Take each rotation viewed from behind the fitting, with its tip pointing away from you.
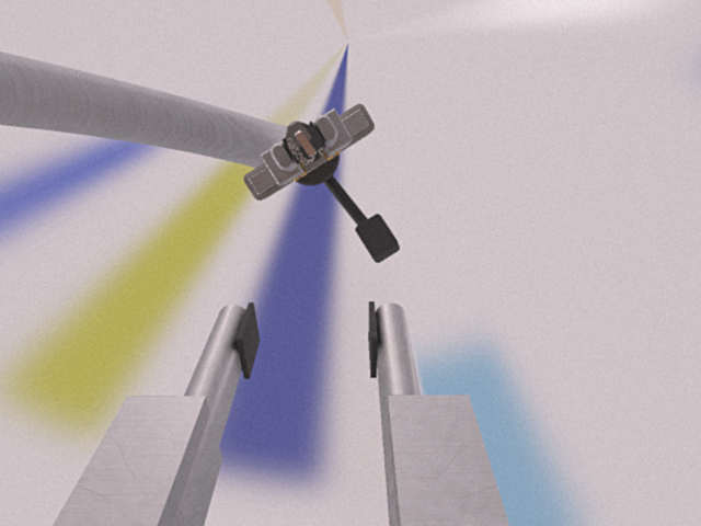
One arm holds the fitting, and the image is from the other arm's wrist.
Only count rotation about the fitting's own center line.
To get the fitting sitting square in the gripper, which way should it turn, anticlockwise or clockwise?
anticlockwise
